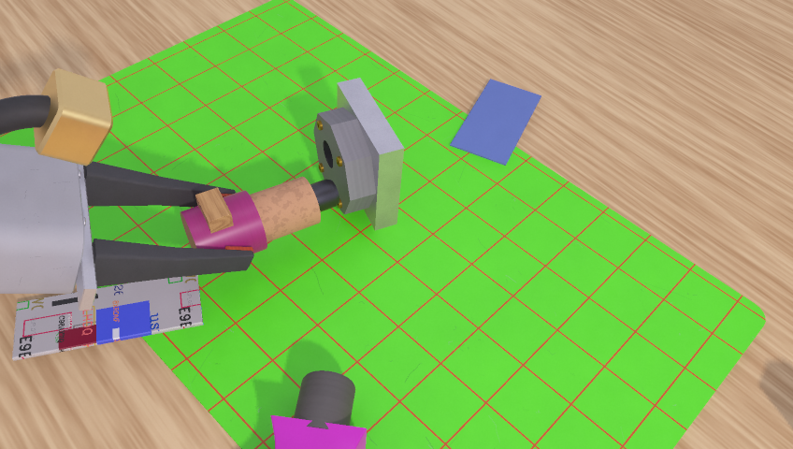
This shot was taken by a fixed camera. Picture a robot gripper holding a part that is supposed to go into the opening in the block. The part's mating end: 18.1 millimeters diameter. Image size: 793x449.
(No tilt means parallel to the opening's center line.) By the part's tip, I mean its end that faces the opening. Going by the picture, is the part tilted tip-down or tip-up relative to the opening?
tip-up
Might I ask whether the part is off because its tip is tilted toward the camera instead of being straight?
No
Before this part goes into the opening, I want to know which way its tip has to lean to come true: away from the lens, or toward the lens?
Toward the lens
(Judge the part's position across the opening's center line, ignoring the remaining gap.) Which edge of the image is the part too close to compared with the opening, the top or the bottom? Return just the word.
bottom
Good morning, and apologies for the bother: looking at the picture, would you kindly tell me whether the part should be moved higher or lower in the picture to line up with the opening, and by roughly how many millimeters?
Higher, by 23.6 mm
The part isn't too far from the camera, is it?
No, it isn't.
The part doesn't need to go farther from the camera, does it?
Yes, it does.
